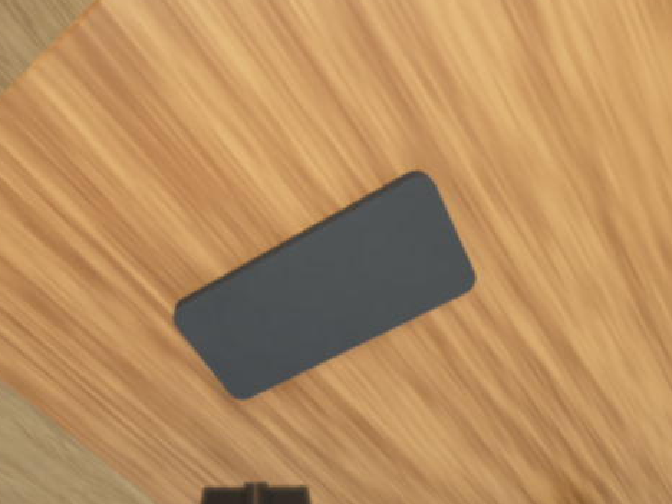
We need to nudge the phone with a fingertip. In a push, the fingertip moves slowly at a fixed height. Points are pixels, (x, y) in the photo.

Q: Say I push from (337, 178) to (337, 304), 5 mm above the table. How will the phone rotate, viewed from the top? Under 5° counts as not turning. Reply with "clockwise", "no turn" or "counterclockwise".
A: clockwise

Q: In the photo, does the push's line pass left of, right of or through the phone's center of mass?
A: Right of it

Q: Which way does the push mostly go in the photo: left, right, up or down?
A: down
